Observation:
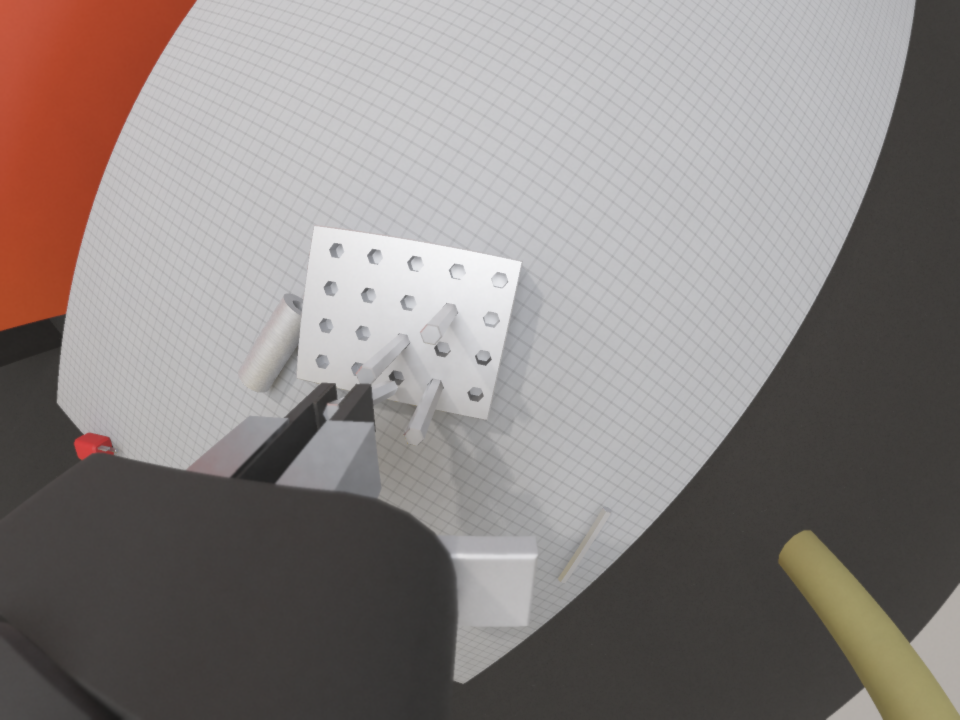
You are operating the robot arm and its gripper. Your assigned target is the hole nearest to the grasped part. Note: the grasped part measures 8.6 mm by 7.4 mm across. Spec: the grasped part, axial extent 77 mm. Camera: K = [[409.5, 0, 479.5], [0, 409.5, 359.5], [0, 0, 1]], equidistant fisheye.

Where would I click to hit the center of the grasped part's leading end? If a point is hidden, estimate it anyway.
[390, 387]
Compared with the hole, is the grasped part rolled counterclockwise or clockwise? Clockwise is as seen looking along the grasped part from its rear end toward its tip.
Counterclockwise
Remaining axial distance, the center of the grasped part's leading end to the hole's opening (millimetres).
10.1 mm
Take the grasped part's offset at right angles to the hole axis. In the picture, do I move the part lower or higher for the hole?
Move it higher in the picture.
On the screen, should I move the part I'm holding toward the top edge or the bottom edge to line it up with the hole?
top
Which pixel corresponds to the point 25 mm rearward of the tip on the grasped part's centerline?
[376, 394]
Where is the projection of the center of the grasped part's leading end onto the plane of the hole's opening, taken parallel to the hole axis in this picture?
[395, 381]
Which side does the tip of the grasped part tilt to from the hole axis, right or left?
Right
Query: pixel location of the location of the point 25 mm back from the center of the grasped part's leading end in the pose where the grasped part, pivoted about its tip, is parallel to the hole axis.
[378, 403]
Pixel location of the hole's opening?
[396, 377]
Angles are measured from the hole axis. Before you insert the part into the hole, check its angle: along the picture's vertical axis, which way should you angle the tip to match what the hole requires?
Up
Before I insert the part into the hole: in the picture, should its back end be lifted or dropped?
Dropped
